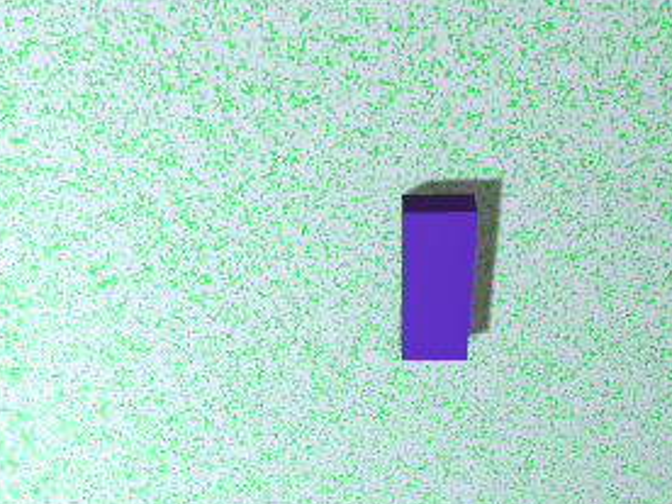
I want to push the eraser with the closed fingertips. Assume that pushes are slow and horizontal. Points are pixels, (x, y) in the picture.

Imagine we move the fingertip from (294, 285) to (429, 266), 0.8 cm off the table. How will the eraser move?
It slides, and turns clockwise by about 25° (seen from above).
